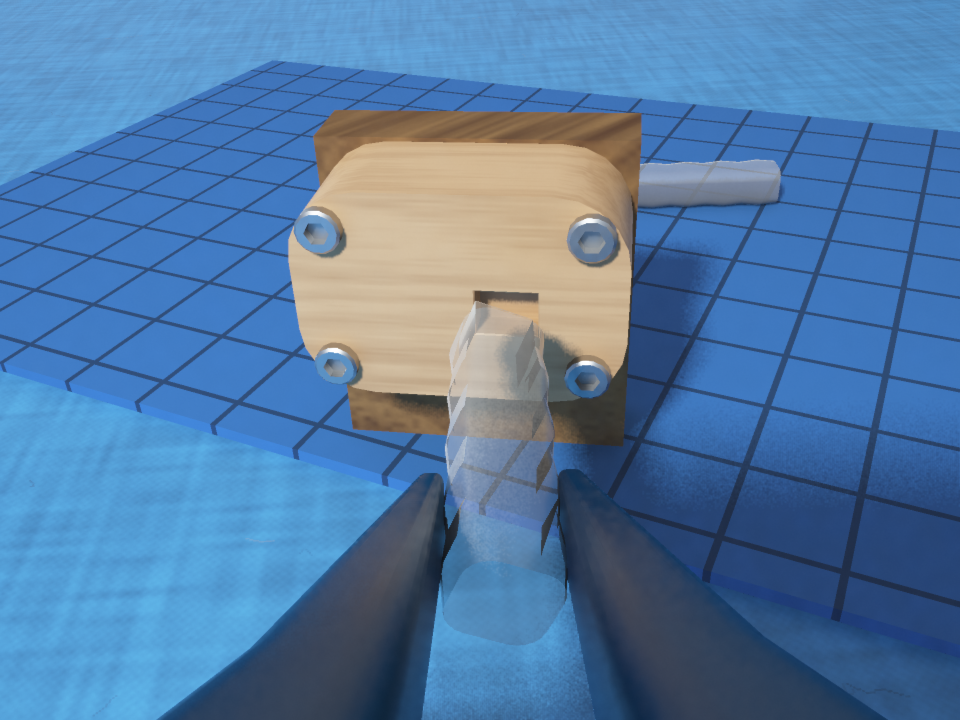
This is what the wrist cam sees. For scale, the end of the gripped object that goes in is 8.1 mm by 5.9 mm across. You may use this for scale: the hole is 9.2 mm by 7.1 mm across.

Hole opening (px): (506, 314)
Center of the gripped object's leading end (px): (495, 327)
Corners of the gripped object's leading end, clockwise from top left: (476, 300), (530, 318), (514, 352), (461, 335)
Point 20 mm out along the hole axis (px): (487, 394)
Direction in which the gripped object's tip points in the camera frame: [0.01, -0.55, 0.84]
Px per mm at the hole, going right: 6.9
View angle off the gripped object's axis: 32°
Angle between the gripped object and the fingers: 24°
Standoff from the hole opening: 11.0 mm
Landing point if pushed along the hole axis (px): (505, 286)
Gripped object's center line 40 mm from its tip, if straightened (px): (442, 539)
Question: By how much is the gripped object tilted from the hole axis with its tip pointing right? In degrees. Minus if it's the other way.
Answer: -8
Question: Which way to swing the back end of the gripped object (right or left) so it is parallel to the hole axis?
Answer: Left
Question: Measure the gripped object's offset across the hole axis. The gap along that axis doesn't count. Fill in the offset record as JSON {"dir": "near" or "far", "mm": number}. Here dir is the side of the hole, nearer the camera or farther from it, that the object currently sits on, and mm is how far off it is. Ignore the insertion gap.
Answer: {"dir": "near", "mm": 4.4}
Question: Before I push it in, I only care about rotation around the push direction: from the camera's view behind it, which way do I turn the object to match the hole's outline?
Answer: Counterclockwise
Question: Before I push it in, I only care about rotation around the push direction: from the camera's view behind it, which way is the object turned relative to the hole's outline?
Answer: Clockwise
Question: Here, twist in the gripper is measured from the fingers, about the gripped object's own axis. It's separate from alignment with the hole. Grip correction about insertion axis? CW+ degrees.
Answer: -23°
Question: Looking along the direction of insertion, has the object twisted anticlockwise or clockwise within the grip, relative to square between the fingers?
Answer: clockwise
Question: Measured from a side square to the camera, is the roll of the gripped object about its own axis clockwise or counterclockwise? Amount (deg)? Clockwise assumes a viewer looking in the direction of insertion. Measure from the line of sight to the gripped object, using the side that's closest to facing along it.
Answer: Clockwise, 23°
